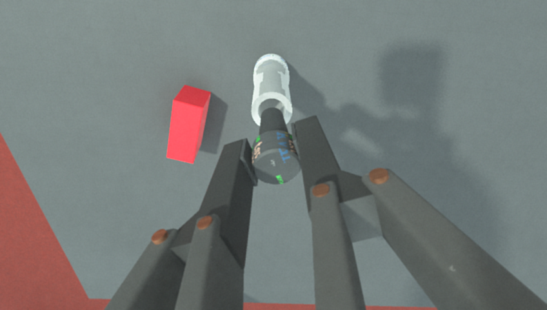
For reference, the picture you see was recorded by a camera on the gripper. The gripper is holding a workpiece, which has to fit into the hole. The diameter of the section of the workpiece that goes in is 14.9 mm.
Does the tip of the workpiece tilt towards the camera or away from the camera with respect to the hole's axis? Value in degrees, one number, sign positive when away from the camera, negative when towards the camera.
-8
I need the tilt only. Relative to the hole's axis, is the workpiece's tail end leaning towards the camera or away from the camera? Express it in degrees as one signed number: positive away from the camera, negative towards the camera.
8
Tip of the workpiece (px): (271, 117)
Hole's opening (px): (271, 111)
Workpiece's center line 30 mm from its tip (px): (275, 155)
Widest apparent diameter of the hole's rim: 28 px
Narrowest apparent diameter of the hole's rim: 26 px
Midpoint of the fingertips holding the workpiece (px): (274, 144)
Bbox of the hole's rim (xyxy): [257, 98, 285, 124]
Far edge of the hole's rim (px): (272, 124)
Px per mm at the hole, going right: 1.9
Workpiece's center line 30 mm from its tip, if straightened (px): (272, 147)
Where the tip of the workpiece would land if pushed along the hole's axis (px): (271, 111)
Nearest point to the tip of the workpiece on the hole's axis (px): (271, 117)
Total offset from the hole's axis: 0.0 mm
